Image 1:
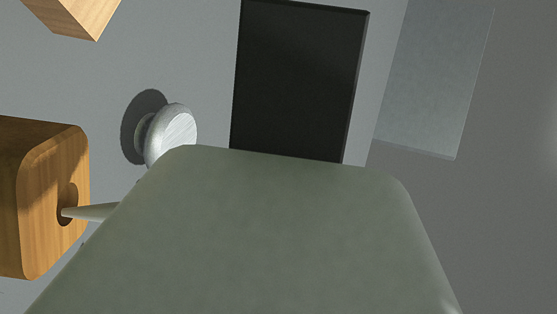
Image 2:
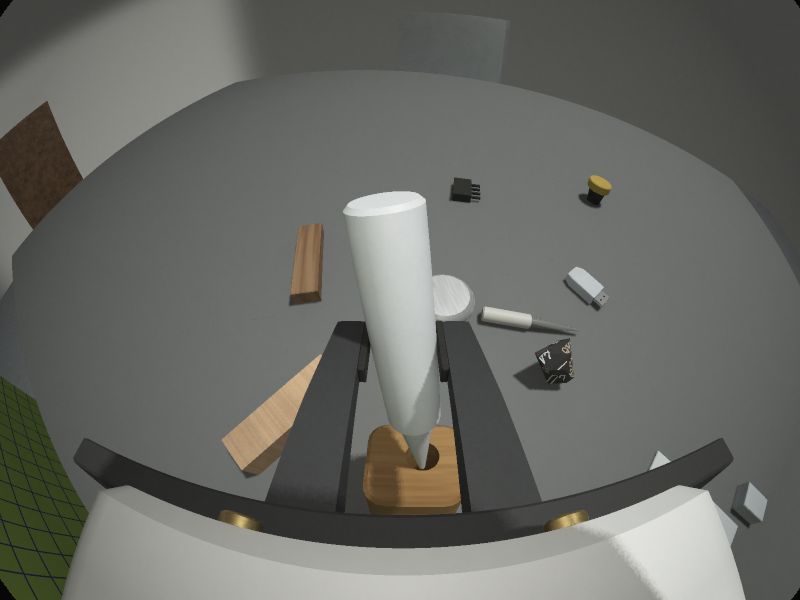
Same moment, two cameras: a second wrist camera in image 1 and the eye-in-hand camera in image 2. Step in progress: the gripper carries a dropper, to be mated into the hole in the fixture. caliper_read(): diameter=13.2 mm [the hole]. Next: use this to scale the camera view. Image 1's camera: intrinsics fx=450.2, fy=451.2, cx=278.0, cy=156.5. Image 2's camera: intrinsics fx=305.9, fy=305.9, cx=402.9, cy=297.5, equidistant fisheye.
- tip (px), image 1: (62, 212)
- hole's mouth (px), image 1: (68, 204)
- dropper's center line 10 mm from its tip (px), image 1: (97, 212)
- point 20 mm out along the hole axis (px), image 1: (133, 213)
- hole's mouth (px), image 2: (422, 455)
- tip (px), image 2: (422, 466)
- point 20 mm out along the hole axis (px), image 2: (425, 429)
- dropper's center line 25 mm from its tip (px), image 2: (416, 430)
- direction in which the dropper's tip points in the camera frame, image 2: [0.11, 0.86, 0.50]
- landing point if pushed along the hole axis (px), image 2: (421, 467)
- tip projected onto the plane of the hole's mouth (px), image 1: (58, 211)

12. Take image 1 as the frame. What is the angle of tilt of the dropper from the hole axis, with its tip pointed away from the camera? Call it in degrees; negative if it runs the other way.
1

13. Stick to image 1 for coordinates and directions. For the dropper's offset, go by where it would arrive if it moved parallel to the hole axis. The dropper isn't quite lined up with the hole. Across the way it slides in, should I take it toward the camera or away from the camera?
away

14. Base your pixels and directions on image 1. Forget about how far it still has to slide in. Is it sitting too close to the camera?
Yes

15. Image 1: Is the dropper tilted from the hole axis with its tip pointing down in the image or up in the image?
down

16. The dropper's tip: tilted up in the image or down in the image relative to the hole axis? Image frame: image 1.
down

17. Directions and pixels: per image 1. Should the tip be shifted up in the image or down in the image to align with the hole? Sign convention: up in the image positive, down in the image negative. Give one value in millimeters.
2.5

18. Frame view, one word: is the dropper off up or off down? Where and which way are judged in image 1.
down
